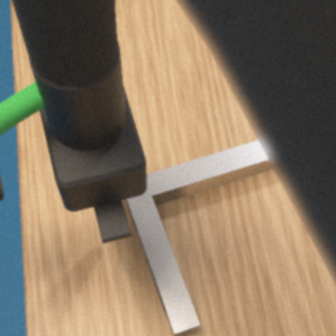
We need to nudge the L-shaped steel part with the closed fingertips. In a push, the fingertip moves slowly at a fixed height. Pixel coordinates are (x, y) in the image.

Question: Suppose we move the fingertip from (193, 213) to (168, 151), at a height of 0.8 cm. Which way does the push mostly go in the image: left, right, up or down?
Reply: up

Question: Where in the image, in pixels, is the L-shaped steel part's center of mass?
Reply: (194, 207)

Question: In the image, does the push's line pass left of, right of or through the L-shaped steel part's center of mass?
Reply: Through it

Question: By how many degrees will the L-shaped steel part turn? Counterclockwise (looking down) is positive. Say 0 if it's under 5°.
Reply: 0
